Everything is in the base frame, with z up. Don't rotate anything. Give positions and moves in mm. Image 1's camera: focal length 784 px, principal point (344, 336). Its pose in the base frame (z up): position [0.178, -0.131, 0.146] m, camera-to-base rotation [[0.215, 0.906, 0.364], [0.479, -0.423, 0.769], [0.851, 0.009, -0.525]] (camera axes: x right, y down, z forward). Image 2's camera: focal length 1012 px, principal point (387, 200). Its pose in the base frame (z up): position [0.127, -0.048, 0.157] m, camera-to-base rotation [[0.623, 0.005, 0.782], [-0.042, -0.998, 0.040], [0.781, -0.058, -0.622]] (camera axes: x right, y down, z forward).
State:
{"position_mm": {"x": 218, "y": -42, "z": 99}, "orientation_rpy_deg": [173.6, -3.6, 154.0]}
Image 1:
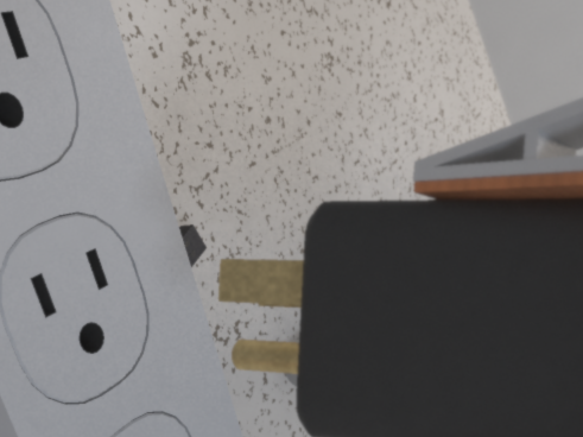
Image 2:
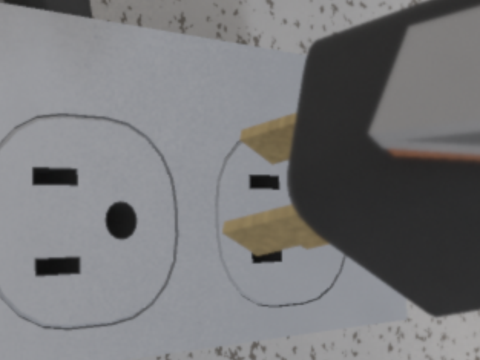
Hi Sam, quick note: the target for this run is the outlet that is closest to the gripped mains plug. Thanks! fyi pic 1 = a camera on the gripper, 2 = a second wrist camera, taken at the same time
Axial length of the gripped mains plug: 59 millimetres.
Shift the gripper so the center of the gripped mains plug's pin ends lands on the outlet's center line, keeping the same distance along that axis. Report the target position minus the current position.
{"x": -2, "y": 0, "z": 0}
